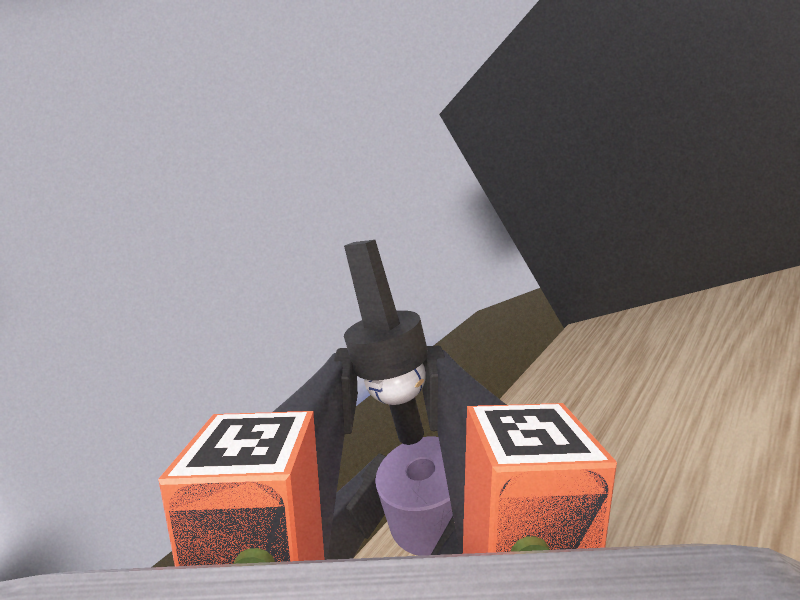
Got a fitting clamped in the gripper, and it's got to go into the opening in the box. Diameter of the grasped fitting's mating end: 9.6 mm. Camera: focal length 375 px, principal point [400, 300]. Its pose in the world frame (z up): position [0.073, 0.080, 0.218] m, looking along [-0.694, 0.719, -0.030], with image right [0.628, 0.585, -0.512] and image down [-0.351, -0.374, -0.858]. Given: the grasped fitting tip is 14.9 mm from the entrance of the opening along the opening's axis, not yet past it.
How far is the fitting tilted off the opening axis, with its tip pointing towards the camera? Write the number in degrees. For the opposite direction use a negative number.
0
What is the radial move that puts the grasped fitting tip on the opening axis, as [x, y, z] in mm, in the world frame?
[0.1, 0.1, 0.0]
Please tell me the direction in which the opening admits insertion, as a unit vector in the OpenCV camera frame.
[0.23, 0.93, 0.30]
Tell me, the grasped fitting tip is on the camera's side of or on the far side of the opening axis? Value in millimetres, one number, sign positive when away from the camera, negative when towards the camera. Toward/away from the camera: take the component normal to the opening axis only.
0.0
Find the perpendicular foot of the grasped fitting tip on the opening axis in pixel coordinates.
[411, 436]
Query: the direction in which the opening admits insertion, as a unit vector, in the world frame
[-0.39, 0.00, -0.92]
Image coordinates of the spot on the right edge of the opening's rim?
[434, 464]
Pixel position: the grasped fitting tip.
[411, 436]
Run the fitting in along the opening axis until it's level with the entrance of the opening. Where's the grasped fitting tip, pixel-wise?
[420, 468]
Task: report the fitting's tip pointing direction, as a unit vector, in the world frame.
[-0.38, 0.00, -0.92]
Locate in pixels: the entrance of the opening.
[420, 468]
